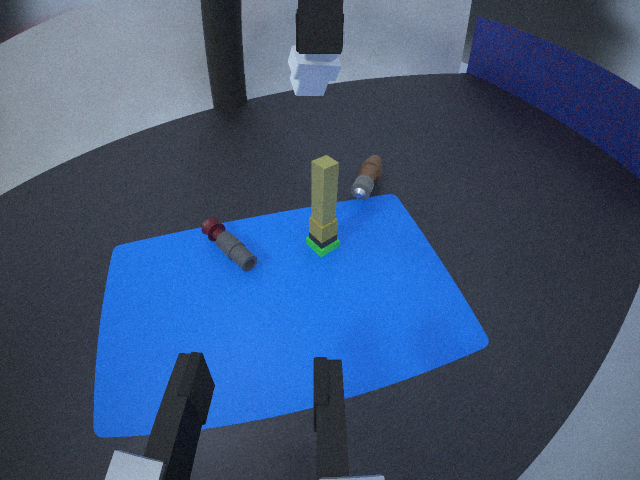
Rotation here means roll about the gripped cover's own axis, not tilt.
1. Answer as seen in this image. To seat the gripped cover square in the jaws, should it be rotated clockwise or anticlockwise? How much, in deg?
Clockwise, 18.2°

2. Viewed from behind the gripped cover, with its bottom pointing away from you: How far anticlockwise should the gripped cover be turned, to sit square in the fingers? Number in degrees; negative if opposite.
-18.2

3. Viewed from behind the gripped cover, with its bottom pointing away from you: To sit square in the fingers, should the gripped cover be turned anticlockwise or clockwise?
Clockwise

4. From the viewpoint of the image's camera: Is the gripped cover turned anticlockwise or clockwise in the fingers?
Anticlockwise
